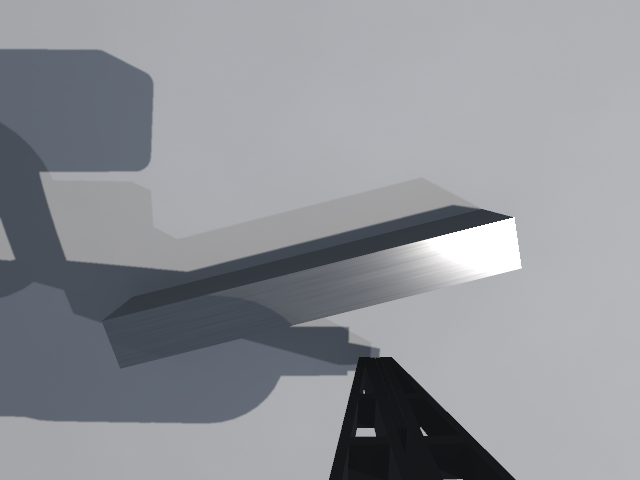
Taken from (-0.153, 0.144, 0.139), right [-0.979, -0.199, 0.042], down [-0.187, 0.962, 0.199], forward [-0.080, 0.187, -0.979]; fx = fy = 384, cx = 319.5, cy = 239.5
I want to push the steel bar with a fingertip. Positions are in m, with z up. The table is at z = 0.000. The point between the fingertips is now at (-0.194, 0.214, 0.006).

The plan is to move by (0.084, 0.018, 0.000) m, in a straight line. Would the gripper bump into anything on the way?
No.

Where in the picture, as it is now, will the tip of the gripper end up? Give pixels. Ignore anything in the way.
(146, 376)

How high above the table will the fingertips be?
0.006 m
